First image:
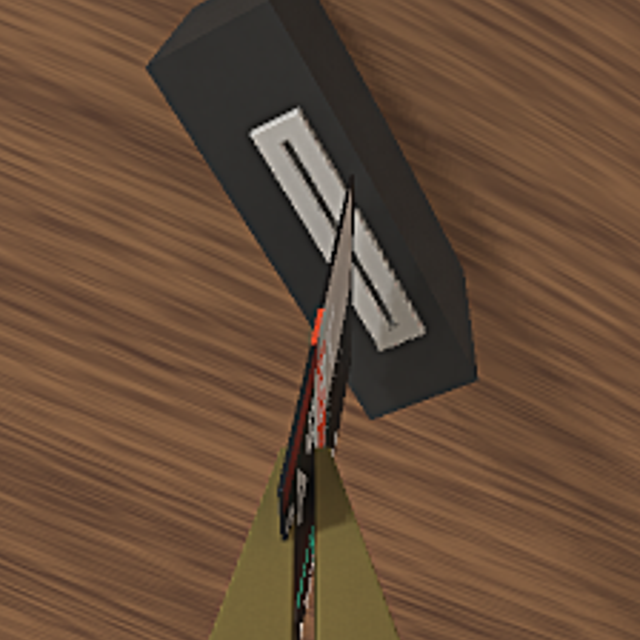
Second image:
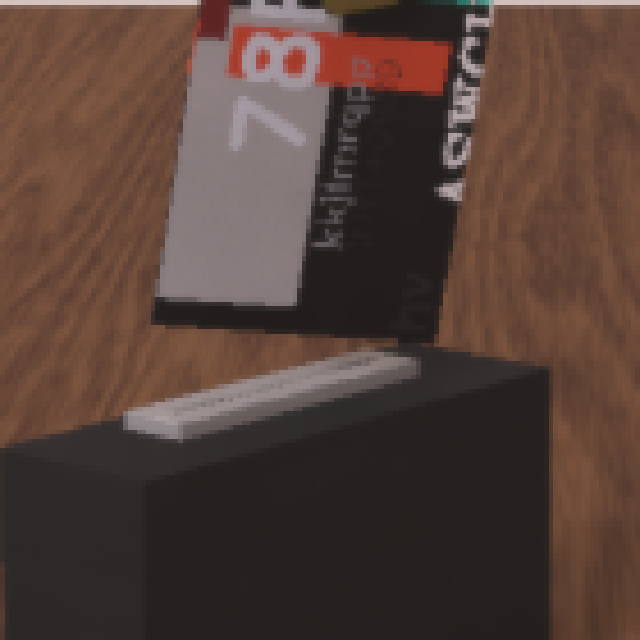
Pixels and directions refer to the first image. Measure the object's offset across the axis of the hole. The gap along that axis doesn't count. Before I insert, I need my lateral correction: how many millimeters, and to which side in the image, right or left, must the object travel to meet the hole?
2.6 mm, left
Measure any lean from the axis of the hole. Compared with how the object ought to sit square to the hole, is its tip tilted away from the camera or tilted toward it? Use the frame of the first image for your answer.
Toward it
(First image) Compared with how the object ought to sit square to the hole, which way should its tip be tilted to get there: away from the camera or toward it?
Away from the camera
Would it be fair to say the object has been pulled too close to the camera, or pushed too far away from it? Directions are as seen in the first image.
pushed
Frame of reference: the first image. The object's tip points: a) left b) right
b
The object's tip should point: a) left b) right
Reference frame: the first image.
a
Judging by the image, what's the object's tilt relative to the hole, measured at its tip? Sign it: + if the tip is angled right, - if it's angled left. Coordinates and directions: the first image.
4.3°
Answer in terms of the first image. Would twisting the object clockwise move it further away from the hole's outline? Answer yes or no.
Yes
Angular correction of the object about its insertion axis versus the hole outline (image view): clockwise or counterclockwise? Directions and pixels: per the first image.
counterclockwise
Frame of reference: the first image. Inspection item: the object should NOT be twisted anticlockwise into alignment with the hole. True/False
False
